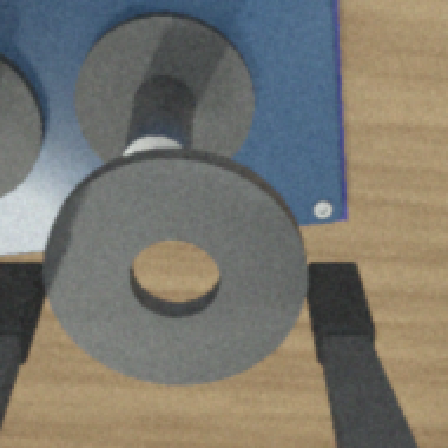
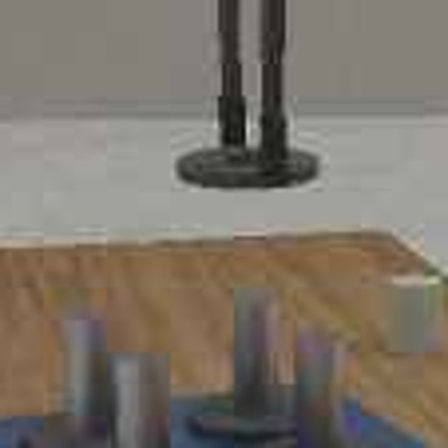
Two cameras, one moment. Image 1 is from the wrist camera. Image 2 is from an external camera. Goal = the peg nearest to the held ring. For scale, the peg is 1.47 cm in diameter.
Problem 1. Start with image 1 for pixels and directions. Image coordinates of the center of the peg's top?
[156, 168]
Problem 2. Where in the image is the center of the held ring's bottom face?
[176, 264]
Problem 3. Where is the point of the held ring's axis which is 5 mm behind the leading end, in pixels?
[174, 280]
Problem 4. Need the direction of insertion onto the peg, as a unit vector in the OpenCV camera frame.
[0.00, -0.47, 0.88]
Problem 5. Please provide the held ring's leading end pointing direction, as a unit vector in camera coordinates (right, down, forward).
[0.04, -0.46, 0.89]
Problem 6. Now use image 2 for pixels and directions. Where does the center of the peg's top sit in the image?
[254, 298]
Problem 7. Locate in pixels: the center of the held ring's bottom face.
[248, 175]
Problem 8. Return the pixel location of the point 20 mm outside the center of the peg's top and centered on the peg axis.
[253, 235]
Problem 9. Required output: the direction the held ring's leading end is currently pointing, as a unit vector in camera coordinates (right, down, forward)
[-0.01, 0.97, 0.24]
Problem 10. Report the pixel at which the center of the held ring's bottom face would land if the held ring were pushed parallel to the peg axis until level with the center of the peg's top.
[249, 294]
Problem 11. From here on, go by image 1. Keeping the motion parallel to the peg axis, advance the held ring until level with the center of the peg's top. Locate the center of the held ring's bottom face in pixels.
[183, 169]
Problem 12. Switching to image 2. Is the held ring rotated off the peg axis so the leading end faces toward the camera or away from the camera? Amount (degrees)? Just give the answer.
away, 2 deg
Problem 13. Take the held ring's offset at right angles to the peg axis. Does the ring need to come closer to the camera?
Yes.
